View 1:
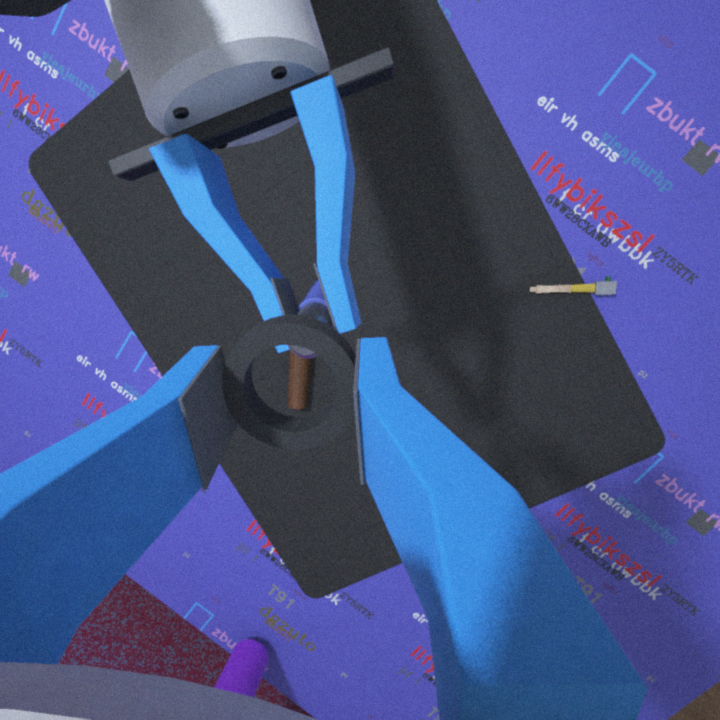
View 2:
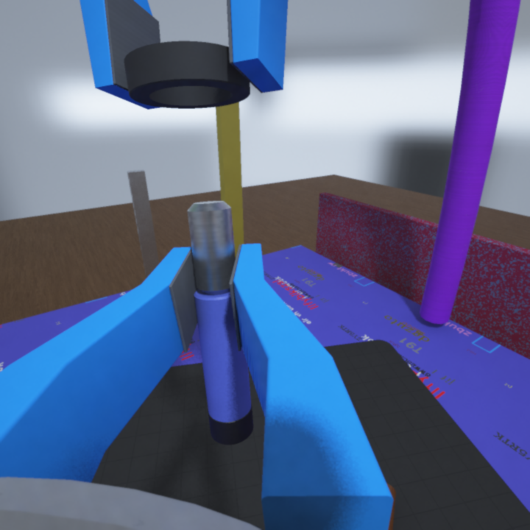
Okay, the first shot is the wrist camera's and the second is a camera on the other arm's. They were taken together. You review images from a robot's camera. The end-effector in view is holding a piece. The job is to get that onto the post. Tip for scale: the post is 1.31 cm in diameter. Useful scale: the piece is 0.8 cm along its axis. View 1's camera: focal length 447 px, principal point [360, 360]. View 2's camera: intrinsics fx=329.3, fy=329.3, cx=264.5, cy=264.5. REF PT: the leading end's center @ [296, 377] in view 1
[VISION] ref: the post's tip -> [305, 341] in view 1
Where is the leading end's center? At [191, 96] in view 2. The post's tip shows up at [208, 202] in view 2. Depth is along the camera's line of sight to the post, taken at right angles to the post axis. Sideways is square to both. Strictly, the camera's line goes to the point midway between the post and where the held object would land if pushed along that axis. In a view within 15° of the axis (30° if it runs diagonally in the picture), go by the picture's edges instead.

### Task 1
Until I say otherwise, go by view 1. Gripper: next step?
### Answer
It's lined up and straight, so guide it straight on.
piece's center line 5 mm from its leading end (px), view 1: [292, 385]
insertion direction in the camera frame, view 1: [0.03, -0.35, 0.94]
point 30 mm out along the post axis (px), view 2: [197, 92]
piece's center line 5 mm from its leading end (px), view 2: [189, 77]
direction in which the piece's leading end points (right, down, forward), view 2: [0.06, 0.96, 0.26]
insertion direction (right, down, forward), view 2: [0.06, 0.96, 0.26]
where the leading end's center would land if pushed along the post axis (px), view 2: [203, 202]
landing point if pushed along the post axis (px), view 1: [311, 341]
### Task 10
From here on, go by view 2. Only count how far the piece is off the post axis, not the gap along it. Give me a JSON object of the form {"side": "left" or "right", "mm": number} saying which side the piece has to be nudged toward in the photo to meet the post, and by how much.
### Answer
{"side": "right", "mm": 1.6}
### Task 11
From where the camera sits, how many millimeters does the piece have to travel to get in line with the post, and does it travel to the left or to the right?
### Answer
1.6 mm, to the right
